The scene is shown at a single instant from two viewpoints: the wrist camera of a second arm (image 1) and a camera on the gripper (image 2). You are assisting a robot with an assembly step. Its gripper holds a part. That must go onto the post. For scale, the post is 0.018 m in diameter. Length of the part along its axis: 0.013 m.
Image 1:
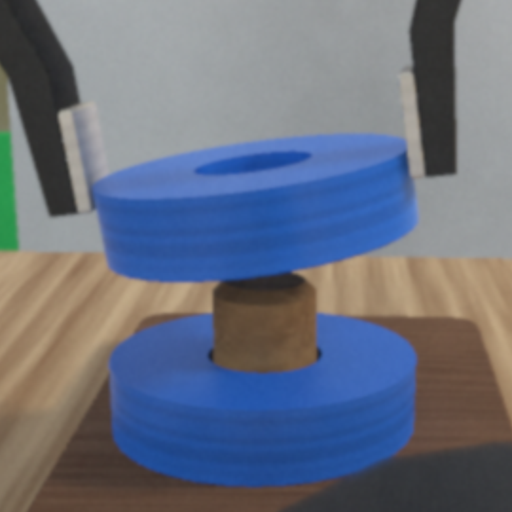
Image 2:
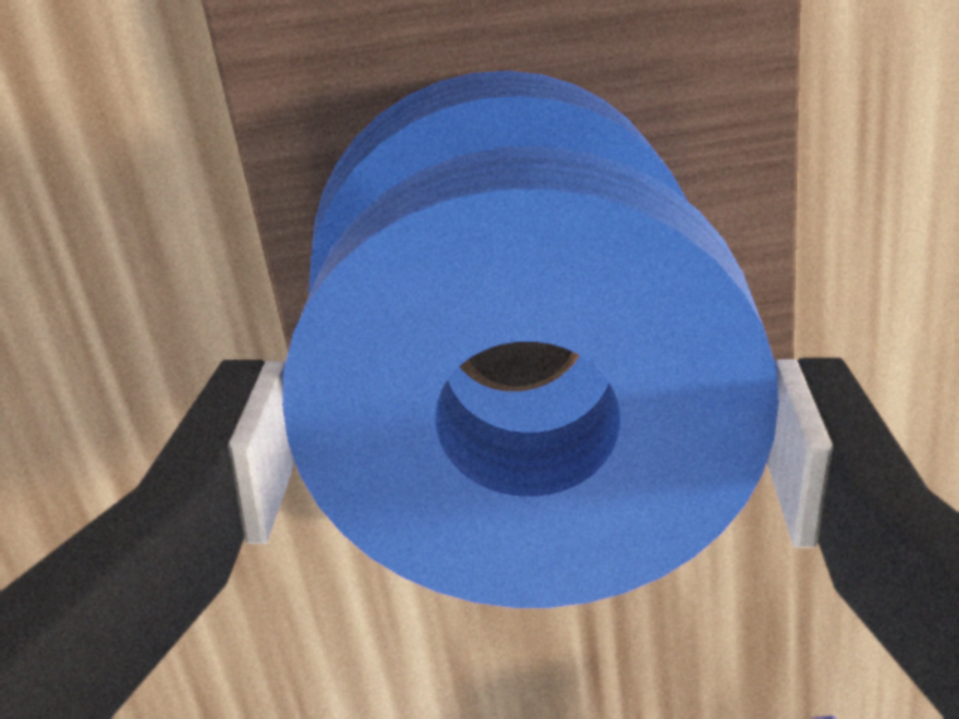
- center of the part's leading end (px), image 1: (265, 238)
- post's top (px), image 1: (264, 279)
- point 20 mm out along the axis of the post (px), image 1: (264, 164)
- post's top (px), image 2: (520, 337)
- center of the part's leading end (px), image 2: (528, 361)
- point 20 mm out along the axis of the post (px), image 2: (544, 423)
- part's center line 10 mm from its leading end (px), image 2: (527, 407)
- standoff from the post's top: 7.3 mm
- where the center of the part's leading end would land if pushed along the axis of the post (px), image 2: (520, 333)
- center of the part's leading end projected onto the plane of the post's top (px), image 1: (265, 278)

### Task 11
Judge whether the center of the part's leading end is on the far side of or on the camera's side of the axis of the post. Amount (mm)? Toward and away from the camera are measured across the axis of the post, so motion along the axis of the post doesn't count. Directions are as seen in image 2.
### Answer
camera's side, 0.5 mm

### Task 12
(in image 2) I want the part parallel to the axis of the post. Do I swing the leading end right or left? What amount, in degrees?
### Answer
left, 8°

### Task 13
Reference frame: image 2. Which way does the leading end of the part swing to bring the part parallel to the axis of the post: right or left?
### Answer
left
